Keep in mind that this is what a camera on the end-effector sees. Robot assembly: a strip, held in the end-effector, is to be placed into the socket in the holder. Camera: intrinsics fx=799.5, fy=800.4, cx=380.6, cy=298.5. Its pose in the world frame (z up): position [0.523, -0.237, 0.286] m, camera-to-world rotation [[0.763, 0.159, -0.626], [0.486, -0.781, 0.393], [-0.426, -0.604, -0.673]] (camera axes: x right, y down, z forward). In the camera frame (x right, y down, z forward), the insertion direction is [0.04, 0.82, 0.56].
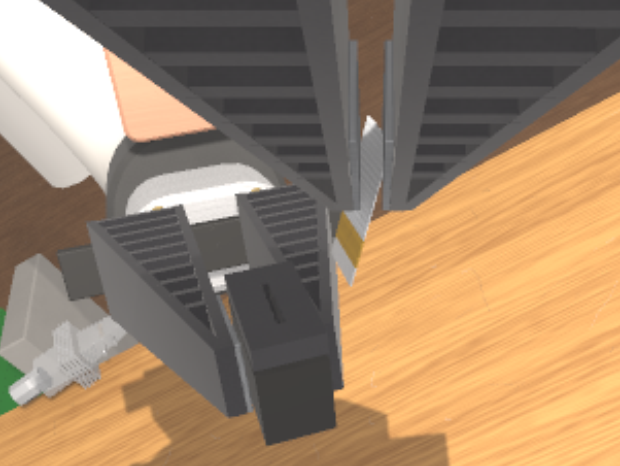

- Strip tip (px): [341, 269]
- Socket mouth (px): [272, 302]
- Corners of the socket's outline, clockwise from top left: [261, 284], [267, 282], [284, 321], [277, 323]
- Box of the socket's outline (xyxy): [261, 282, 284, 323]
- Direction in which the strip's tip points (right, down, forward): [-0.26, 0.86, 0.44]
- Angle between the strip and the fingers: 54°
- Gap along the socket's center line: 5.5 mm
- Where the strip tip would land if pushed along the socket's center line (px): [342, 291]
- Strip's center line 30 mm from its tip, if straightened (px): [329, 129]

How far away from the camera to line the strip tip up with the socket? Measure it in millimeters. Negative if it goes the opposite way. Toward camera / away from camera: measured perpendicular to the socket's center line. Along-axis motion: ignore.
-1.0

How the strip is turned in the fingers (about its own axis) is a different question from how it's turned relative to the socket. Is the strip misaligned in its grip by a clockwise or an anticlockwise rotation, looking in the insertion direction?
Anticlockwise

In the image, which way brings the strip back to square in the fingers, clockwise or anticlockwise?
clockwise

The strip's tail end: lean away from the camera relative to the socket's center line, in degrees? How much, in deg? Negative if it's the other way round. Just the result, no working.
+5

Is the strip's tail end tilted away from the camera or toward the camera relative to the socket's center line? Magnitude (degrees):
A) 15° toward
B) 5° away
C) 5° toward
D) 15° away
B

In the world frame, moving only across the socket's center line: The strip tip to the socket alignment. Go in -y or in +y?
-y

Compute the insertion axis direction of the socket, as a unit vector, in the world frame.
[-0.19, -0.40, -0.90]

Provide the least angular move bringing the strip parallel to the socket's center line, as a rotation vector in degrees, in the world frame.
[16, -10, 1]

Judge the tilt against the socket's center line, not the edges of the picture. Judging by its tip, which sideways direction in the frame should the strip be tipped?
Right

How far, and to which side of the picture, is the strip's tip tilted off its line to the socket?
18° to the left

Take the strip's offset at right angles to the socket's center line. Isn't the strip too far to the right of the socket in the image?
Yes

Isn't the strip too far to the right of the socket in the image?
Yes
